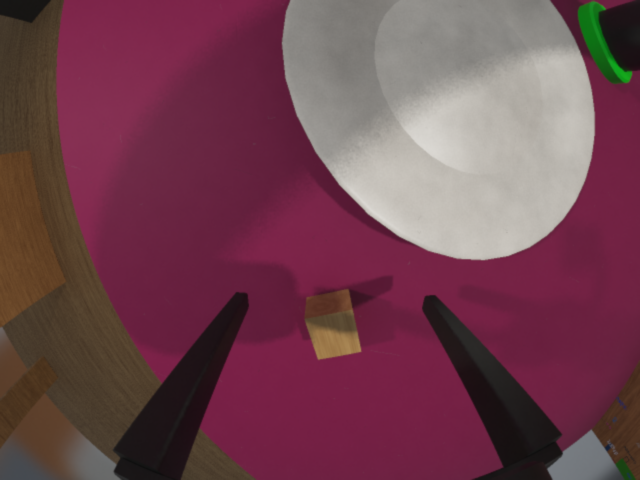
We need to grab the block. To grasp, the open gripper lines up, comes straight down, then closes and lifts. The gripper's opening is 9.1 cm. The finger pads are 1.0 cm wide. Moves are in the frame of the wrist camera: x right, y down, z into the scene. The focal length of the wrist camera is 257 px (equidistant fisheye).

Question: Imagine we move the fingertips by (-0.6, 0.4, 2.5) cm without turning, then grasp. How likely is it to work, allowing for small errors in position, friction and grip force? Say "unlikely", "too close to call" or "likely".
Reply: too close to call

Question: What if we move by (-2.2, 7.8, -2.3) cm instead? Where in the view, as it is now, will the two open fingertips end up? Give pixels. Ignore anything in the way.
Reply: (212, 438) and (380, 448)

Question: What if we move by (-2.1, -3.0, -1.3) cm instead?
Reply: (197, 240) and (393, 245)

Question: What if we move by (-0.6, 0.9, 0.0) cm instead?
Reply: (239, 315) and (412, 318)

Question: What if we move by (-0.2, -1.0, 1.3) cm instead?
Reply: (250, 276) and (412, 279)

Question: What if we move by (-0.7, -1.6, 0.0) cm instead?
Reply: (233, 267) and (411, 271)

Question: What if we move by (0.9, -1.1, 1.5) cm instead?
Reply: (269, 275) and (428, 277)

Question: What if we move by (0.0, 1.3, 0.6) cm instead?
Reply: (252, 320) and (417, 321)

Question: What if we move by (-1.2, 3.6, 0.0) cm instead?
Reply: (232, 360) and (397, 365)
